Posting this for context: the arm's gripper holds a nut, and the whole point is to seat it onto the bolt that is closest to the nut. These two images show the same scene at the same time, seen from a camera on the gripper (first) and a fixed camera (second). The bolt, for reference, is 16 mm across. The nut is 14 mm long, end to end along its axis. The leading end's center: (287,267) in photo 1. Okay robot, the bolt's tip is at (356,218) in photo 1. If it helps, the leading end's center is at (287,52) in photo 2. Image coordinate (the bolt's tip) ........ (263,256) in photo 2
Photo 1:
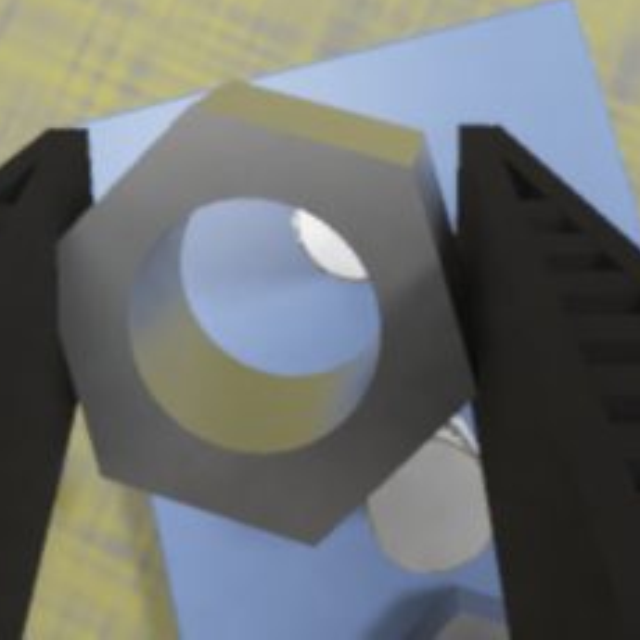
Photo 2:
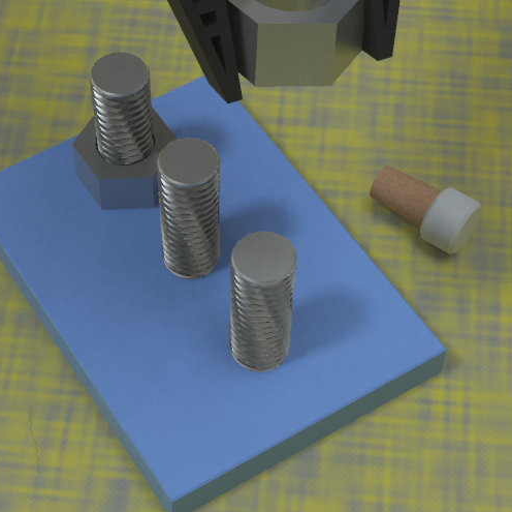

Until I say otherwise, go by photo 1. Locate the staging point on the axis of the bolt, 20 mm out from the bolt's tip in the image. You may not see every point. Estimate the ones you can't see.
(354,216)

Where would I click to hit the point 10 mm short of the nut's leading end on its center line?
(262,308)

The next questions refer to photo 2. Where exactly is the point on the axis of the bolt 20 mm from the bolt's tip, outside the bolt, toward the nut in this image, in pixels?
(266,203)

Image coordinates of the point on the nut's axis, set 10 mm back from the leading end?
(290,6)

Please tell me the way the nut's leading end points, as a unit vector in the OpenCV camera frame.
[0.00, 0.71, 0.70]

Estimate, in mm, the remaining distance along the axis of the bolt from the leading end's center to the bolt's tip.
61.5 mm

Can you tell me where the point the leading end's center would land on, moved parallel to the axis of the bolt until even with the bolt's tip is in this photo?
(276,238)

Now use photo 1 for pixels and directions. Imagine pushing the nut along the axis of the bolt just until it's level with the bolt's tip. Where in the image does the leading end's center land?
(320,251)

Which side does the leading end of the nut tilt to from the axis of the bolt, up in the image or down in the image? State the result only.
up

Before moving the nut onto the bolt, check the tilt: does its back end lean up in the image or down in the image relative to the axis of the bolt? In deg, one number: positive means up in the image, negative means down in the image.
-14

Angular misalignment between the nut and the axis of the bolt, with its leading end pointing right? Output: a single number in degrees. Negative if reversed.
6

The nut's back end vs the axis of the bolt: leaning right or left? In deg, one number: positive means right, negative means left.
-6

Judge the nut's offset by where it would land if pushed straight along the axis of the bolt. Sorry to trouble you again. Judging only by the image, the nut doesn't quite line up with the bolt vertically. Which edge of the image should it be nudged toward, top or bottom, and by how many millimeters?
Top, 4.1 mm

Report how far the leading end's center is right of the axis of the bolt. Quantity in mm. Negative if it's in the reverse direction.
-4.5

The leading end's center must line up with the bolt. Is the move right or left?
right
